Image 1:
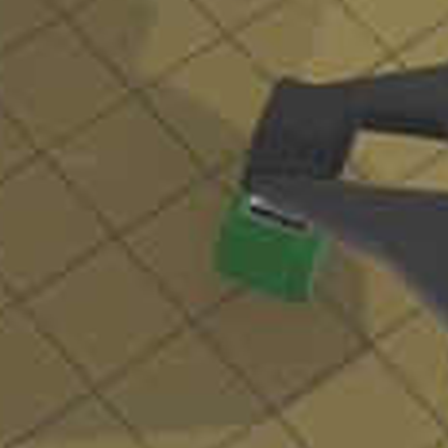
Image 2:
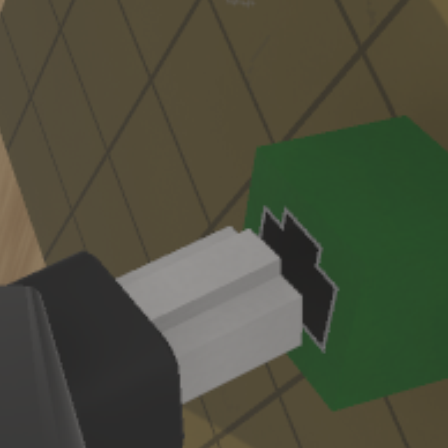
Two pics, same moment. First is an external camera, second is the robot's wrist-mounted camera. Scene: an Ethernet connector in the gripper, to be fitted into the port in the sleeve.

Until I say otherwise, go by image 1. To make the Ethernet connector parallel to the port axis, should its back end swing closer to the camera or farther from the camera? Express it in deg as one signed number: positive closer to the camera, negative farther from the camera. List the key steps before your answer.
If it were straight, the Ethernet connector would be seen about 31° from end-on
It's seen about 21° from end-on
Its back end leans 31 - 21 = 10° closer to the camera, so its tip points farther from the camera
So: -10

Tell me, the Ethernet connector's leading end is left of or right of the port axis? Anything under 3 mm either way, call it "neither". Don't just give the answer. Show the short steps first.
Tip at [283, 199], port at [282, 207]
Gap along the axis ≈ 2.9 mm
Pushed straight in, it lands at [281, 207]
Its miss has a component of 0.5 px left
Scale that way ≈ 5.14 px/mm
Offset = 0.5 / 5.14 = 0.1 mm
So: neither

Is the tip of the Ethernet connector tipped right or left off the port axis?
left
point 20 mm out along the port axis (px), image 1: [291, 154]
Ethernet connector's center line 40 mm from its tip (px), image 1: [307, 126]
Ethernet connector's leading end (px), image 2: [267, 282]
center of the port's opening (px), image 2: [293, 277]
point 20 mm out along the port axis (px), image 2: [108, 323]
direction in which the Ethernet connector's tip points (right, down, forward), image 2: [0.89, -0.37, 0.27]
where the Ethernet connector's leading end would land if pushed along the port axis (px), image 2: [293, 276]
